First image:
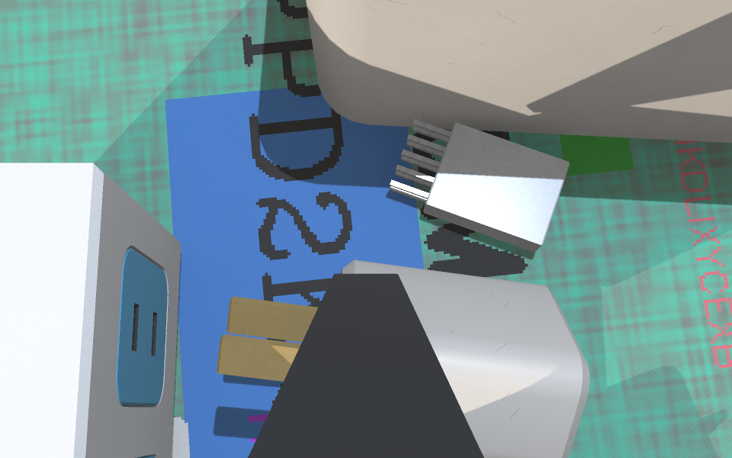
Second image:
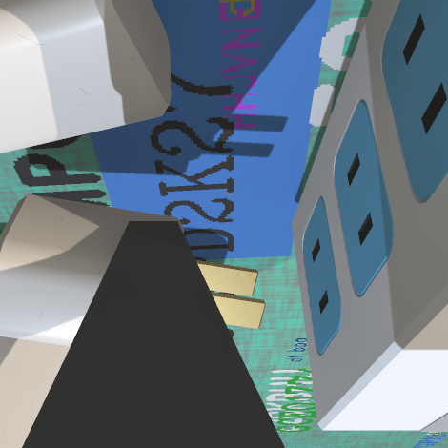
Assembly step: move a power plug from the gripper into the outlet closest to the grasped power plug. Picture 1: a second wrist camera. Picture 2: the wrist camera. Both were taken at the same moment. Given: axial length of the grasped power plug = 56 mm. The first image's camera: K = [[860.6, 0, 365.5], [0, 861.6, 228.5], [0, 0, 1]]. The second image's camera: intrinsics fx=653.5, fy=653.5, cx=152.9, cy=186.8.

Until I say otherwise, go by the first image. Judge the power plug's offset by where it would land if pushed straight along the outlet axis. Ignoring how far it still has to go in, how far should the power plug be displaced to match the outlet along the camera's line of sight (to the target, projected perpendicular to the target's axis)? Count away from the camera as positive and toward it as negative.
+6 mm

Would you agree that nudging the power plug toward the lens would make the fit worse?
Yes

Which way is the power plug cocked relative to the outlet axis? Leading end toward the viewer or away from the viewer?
Toward

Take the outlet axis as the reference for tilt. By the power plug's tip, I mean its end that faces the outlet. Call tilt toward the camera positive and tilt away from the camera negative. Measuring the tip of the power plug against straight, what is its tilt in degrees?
+6.0°

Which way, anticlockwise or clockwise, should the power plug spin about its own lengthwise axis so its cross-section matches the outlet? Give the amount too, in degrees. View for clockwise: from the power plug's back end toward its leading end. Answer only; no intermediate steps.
Clockwise, 34.8°

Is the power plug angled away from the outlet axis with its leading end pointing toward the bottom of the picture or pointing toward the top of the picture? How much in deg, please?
Up, 7.1°

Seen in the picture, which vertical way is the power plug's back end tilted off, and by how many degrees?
Down, 7.1°

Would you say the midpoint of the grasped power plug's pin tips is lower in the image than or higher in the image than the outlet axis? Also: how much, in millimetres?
0 mm
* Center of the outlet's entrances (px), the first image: [145, 330]
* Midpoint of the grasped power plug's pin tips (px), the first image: [223, 333]
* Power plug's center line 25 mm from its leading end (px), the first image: [374, 352]
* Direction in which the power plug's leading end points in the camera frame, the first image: [-0.99, -0.14, -0.09]
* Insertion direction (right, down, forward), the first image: [-1.00, 0.00, 0.00]
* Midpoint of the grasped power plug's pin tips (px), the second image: [259, 298]
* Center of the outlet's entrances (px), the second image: [319, 275]
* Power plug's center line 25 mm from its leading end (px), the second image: [146, 281]
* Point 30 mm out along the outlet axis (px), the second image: [186, 275]
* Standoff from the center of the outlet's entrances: 14 mm
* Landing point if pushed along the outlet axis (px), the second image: [324, 298]
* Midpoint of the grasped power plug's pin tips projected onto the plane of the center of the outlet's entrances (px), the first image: [135, 333]

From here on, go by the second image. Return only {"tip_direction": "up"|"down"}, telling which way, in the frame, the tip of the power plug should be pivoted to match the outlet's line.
{"tip_direction": "up"}

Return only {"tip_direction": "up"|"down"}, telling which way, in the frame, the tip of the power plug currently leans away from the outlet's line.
{"tip_direction": "down"}
